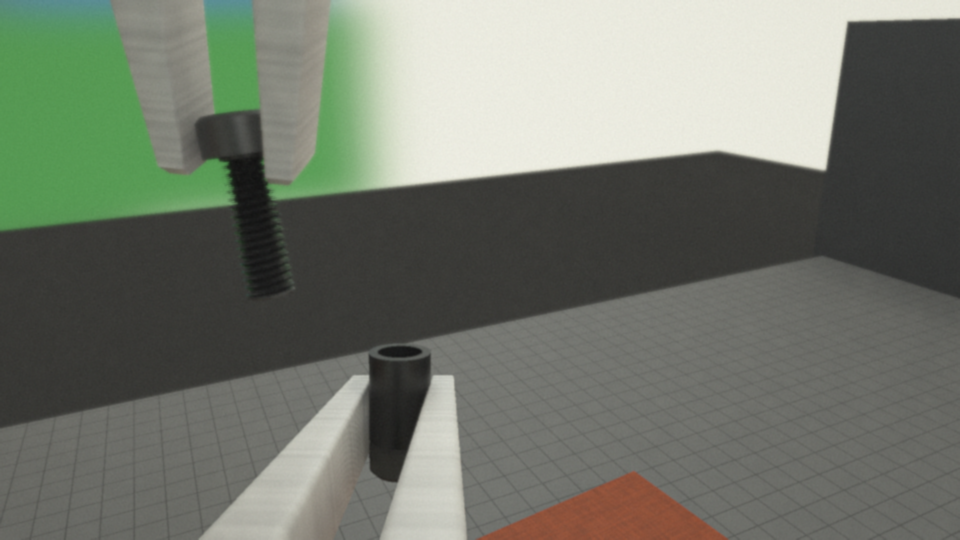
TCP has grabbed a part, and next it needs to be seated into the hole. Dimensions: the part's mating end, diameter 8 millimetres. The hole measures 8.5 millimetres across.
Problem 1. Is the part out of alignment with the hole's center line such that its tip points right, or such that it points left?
Right

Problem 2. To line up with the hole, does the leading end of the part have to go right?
Yes

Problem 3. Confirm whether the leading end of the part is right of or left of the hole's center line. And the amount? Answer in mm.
21.9 mm left

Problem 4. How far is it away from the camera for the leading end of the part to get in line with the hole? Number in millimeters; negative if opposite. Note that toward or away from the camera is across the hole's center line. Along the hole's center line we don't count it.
10.6

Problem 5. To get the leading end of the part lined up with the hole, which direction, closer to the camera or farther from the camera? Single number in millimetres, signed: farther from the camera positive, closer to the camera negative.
10.6
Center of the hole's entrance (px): (400,351)
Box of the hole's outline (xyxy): [377, 345, 422, 358]
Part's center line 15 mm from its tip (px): (253,204)
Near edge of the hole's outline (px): (402,358)
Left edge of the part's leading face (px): (247,299)
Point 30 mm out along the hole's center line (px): (400,191)
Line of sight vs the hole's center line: 74°
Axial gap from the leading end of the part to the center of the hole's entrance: 13.4 mm
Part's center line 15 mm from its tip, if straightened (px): (269,203)
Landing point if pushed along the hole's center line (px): (274,373)
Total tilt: 9°
